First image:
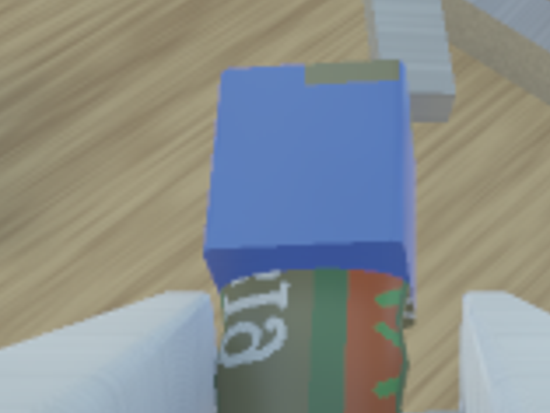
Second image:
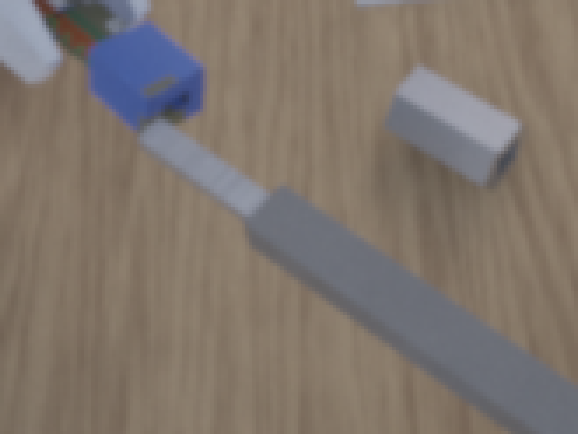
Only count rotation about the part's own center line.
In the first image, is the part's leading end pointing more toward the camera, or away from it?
away

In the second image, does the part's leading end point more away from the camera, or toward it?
toward

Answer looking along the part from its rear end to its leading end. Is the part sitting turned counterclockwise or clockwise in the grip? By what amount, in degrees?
5 degrees counterclockwise
